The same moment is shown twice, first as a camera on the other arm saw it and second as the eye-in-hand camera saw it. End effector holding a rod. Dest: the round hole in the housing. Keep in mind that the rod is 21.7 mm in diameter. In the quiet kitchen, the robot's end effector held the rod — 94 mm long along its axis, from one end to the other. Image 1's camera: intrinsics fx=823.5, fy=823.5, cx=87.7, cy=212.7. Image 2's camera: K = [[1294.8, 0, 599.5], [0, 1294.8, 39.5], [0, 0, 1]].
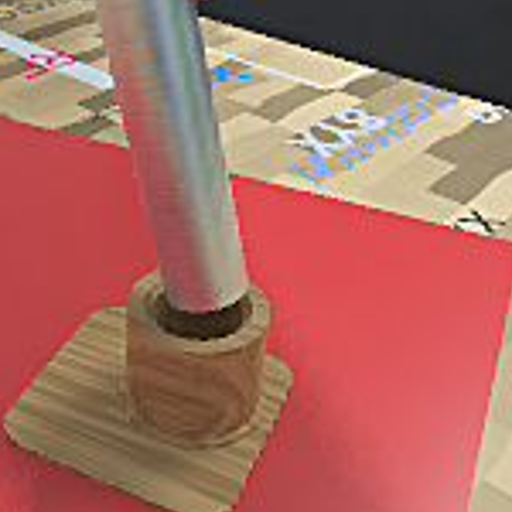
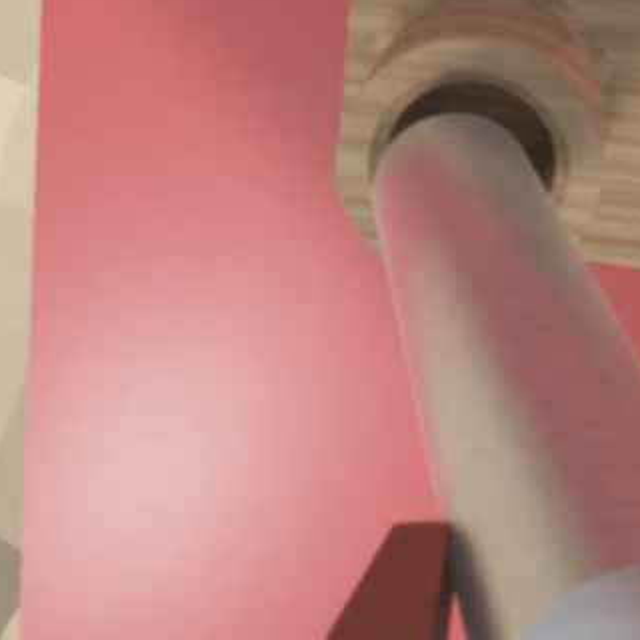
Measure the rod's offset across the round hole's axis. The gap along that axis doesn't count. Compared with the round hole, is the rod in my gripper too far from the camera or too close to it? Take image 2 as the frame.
It's too far from the camera.
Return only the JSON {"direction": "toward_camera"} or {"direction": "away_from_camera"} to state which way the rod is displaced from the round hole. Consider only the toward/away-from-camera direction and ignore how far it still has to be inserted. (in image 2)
{"direction": "away_from_camera"}
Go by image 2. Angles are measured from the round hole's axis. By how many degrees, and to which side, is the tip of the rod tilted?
14° to the left
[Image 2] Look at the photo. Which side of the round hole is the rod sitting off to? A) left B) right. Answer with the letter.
A
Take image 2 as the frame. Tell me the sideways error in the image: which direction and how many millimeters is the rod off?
Left, 1.2 mm
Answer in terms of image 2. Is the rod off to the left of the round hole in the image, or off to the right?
It's off to the left.
